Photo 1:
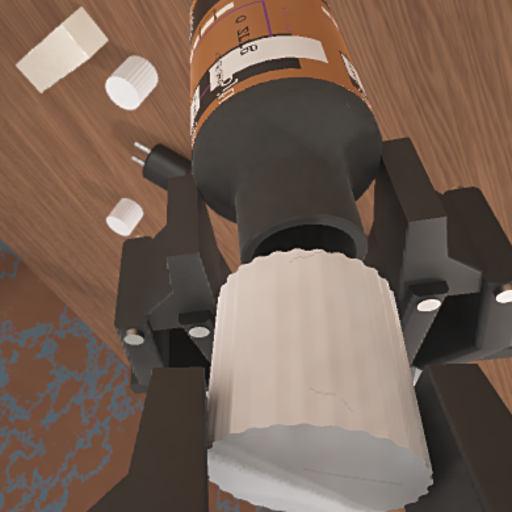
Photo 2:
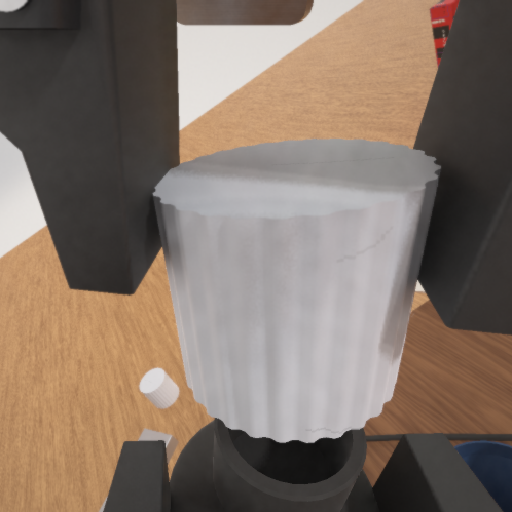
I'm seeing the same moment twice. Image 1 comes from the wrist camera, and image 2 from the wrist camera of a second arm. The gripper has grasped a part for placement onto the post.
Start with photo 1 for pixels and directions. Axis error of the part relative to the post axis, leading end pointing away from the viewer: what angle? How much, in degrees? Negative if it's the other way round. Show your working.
If it were straight, the part would be seen about 59° from end-on
It's seen about 52° from end-on
Its tail end leans 59 - 52 = 7° toward the viewer, so its leading end points away from the viewer
=> +7

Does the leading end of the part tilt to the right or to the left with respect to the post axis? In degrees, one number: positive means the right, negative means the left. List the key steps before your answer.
Leading end at (303, 308)
20 mm back along its center line: (309, 431)
If it were straight, that would be at (327, 438)
The difference has a component of 15.8 px to the left
At about 7.72 px/mm, that's 15.8 / 7.72 = 2.0 mm
Its tail end leans asin(2.0 / 20) = 6° that way, so its leading end points to the right
=> +6

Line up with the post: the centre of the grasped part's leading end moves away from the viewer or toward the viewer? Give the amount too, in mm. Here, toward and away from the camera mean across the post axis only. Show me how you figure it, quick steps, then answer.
Photo 1: leading end at (303, 308), post at (303, 257)
Photo 2: leading end at (284, 359), post at (288, 424)
Let g be the gap along the axis, d the offset away from photo 1's camera, and s the offset to the right in photo 1
s ≈ -1.6 mm
In photo 1 it looks 7.9 mm out along the axis: 0.81 g + 0.59 d + 0.01 s = 7.9
In photo 2 it looks 8.1 mm out along the axis: 0.58 g - 0.73 d + 0.35 s = 8.1
Solving: g = 11.7 mm, d = -2.6 mm
=> Away, 2.6 mm
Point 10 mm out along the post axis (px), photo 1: (313, 306)
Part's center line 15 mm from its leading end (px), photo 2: (284, 261)
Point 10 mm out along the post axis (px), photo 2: (299, 381)
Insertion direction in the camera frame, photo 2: [0.02, 0.77, 0.64]
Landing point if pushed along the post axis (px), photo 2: (274, 410)
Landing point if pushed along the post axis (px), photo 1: (292, 250)

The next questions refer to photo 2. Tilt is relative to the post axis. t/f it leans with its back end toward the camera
false
